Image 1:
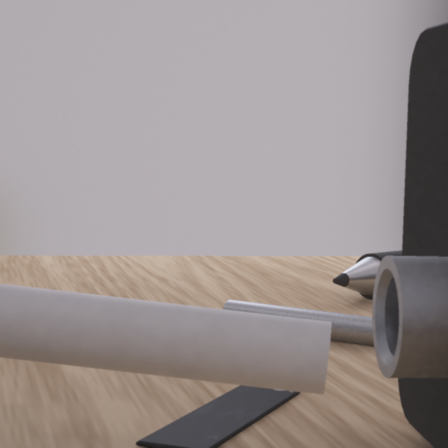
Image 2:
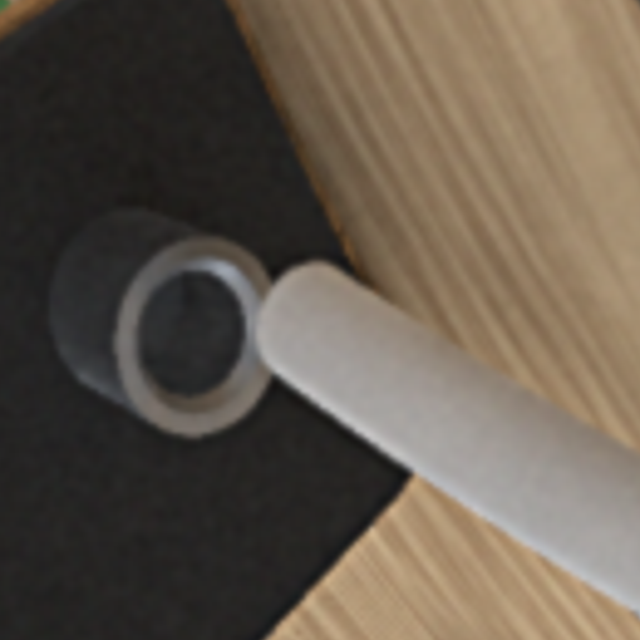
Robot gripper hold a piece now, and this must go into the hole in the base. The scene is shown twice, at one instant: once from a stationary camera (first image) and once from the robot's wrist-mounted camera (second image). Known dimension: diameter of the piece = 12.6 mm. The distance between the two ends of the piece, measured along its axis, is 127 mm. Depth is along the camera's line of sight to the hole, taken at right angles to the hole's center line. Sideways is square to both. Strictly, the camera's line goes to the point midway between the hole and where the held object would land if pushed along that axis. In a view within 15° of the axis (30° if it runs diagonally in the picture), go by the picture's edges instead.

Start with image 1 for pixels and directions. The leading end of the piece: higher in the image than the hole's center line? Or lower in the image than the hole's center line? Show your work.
Tip at (327, 358), hole at (386, 316)
Gap along the axis ≈ 10.3 mm
Pushed straight in, it lands at (384, 358)
Its miss has a component of 41.6 px down in the image
Scale that way ≈ 5.75 px/mm
Offset = 41.6 / 5.75 = 7.2 mm
Answer: lower
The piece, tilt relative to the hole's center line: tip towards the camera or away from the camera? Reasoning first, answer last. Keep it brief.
If it were straight, the piece would be seen about 78° from end-on
It's seen about 88° from end-on
Its tail end leans 88 - 78 = 10° away from the camera, so its tip points towards the camera
Answer: towards
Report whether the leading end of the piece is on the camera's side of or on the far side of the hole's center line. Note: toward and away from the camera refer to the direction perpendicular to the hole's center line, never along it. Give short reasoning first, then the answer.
Image 1: tip at (327, 358), hole at (386, 316)
Image 2: tip at (304, 319), hole at (201, 337)
Let g be the gap along the axis, d the offset away from image 1's camera, and s the offset downward in image 1
s ≈ 7.2 mm
In image 1 it looks 10.3 mm out along the axis: 0.97 g + 0.25 d = 10.3
In image 2 it looks 9.2 mm out along the axis: 0.58 g + 0.76 d + 0.28 s = 9.2
Solving: g = 10.2 mm, d = 1.7 mm
Answer: far side
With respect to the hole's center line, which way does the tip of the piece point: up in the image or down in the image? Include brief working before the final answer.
Tip at (327, 358)
50 mm back along its center line: (42, 325)
If it were straight, that would be at (32, 358)
The difference has a component of 33.1 px up in the image
At about 5.96 px/mm, that's 33.1 / 5.96 = 5.6 mm
Its tail end leans asin(5.6 / 50) = 6° that way, so its tip points down in the image
Answer: down
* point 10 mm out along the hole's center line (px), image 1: (330, 316)
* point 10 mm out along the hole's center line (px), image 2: (253, 362)
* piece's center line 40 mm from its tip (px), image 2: (587, 501)
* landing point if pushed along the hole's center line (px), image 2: (248, 297)
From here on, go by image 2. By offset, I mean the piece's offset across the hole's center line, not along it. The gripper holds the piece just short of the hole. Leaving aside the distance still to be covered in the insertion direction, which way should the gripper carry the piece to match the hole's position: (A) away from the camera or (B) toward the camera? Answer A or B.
B
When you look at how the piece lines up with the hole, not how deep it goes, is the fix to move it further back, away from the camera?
No
